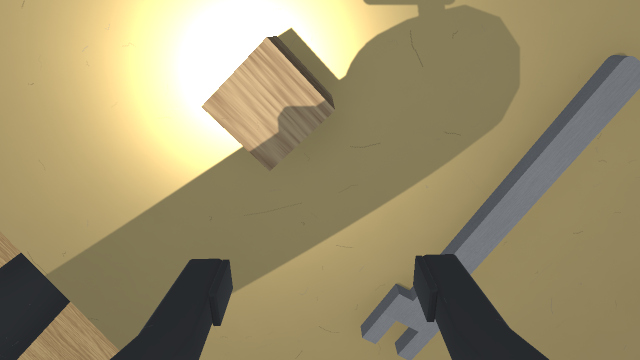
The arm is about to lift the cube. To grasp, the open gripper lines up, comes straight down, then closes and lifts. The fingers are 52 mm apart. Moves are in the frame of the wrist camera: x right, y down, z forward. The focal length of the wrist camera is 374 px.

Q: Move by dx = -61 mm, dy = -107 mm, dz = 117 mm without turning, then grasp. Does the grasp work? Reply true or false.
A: false

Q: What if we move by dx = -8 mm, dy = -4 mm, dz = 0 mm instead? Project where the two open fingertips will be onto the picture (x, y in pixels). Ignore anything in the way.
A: [204, 259] and [386, 255]

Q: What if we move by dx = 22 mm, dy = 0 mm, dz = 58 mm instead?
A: [312, 240] and [430, 238]
